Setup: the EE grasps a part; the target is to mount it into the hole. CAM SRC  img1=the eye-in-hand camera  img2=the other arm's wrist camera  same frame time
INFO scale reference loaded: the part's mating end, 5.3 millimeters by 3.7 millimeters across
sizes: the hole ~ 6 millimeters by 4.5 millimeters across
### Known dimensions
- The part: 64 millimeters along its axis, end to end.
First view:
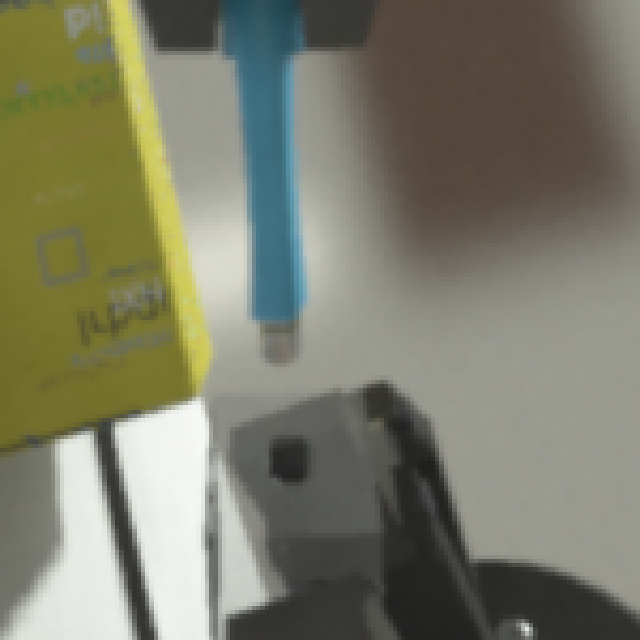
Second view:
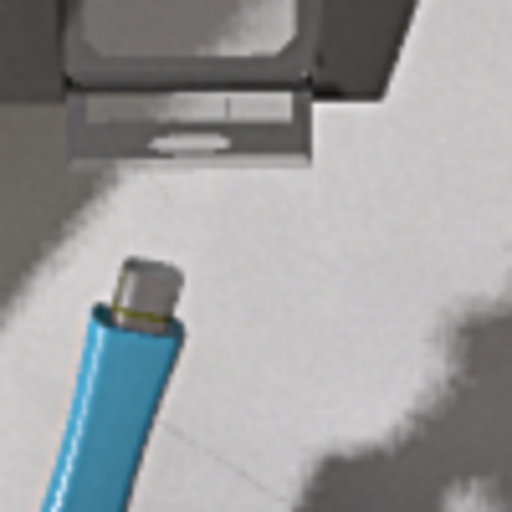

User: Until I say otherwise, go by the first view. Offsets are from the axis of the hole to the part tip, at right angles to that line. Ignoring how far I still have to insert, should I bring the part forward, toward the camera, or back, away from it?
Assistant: I should bring it forward.
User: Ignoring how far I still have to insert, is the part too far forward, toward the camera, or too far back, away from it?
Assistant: It's too far back.
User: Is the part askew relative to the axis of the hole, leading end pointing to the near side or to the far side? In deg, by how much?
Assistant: 16 degrees to the near side
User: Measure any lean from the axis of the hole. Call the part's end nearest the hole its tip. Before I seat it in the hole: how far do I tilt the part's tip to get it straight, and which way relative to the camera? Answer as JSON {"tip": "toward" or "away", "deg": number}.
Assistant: {"tip": "away", "deg": 16}
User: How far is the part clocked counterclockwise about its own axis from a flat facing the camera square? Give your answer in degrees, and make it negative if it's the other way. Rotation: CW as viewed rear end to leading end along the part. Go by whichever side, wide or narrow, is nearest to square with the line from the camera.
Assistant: -13
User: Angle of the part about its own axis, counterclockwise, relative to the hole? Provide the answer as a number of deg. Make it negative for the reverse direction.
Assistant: -13
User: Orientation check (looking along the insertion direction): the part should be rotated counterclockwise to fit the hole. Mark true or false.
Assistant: True
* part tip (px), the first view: [282, 352]
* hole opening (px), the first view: [289, 458]
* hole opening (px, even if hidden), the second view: [190, 143]
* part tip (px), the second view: [154, 268]
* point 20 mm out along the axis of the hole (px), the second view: [192, 371]
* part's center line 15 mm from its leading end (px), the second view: [109, 426]
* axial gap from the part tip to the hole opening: 11 mm
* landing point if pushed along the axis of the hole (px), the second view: [152, 142]
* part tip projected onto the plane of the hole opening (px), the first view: [285, 435]
